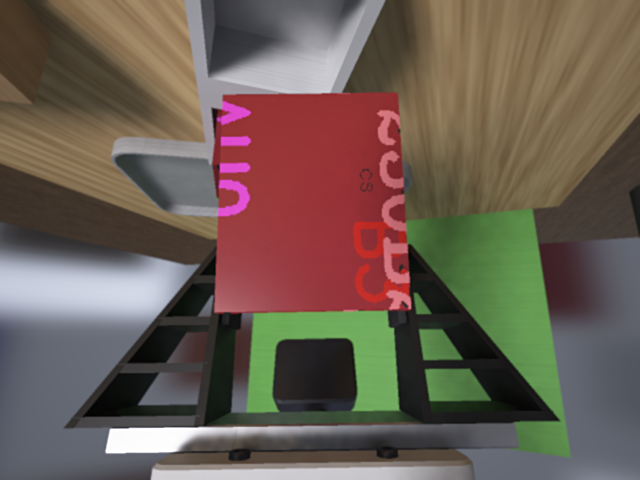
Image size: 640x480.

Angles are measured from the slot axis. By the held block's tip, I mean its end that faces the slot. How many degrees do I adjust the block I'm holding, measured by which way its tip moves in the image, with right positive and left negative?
2.6°
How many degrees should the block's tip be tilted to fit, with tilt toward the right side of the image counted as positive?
2.6°
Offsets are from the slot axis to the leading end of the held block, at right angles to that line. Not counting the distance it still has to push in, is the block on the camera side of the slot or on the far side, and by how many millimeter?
On the camera side, 3.0 mm.
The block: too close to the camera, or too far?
Too close
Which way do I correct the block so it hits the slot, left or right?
left
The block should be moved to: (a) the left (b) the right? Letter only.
a
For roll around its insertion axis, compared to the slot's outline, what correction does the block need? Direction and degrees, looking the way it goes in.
Clockwise 14.7°
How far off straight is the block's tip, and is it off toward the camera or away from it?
4.8°, toward the camera
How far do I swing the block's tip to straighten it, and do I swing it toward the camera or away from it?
4.8°, away from the camera
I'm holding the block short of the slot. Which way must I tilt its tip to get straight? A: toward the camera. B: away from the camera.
B
